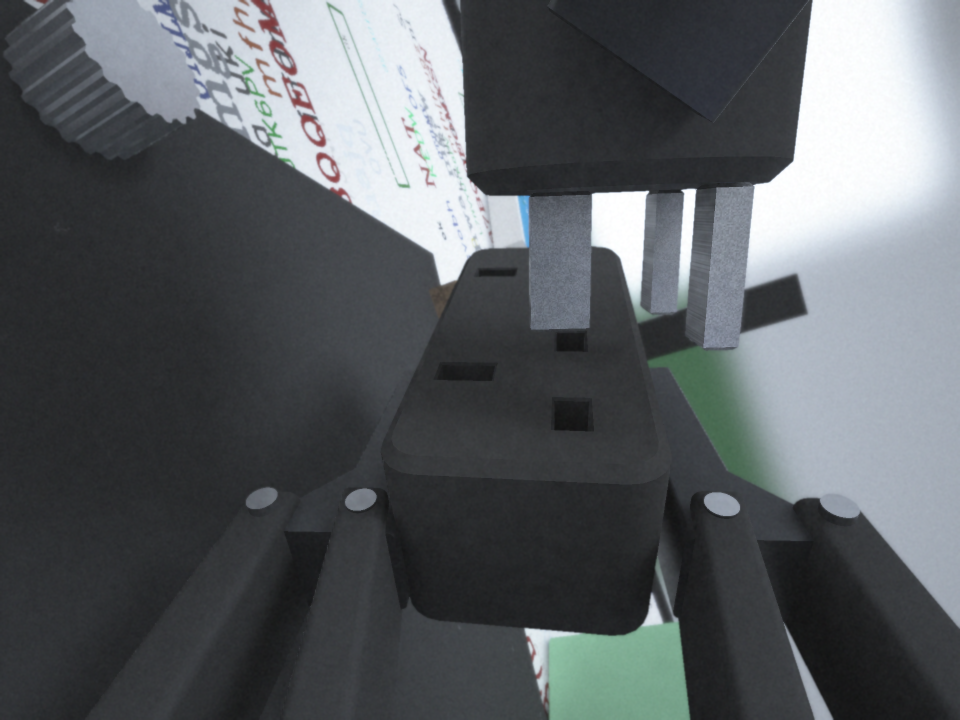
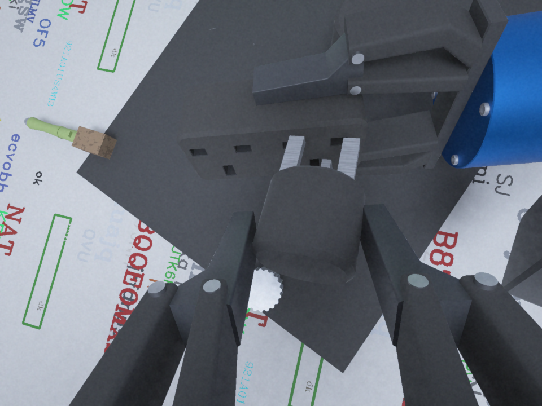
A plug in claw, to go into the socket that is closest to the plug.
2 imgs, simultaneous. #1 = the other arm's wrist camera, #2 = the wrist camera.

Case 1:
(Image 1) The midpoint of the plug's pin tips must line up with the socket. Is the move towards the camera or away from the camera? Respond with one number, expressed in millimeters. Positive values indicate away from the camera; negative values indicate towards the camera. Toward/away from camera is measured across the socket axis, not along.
4.4
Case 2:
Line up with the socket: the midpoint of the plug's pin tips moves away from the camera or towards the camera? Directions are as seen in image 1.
away
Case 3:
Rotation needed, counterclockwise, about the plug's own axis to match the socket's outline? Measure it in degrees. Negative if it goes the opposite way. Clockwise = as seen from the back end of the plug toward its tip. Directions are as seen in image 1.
-7
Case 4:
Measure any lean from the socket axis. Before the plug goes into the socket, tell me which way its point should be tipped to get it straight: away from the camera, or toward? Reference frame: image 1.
Away
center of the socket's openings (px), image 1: (511, 371)
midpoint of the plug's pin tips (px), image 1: (612, 327)
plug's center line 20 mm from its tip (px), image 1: (617, 178)
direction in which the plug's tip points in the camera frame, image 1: [0.03, 0.96, 0.27]
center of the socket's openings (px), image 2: (314, 155)
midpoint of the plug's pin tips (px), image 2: (326, 153)
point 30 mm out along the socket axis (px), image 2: (319, 210)
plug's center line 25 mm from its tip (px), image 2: (315, 204)
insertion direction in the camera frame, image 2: [0.01, -0.89, 0.46]
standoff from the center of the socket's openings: 10.2 mm
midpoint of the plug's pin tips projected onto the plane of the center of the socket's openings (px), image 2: (324, 135)
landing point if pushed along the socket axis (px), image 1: (607, 388)
